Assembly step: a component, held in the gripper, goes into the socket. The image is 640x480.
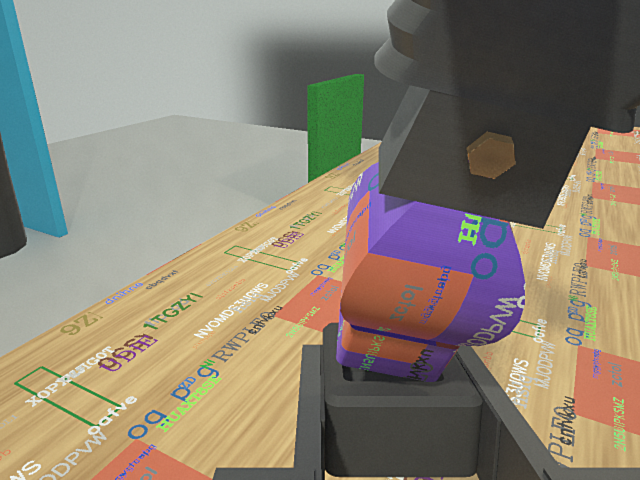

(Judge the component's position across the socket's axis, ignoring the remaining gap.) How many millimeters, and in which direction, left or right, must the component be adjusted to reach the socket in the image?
0.6 mm, right

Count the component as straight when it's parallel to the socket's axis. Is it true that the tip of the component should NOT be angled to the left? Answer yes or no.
yes

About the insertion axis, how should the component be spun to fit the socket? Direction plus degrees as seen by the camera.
CCW 2°

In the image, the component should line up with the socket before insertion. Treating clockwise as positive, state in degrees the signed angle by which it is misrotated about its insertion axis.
+2°

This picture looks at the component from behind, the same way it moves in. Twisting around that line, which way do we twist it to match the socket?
Counterclockwise.

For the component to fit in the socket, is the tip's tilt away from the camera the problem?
Yes

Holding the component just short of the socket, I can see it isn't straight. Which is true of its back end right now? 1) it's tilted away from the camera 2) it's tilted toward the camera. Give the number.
2

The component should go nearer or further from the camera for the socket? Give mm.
Further, 5.0 mm.

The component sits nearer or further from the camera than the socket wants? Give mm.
Nearer, 5.0 mm.

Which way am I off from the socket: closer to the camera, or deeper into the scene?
Closer to the camera.
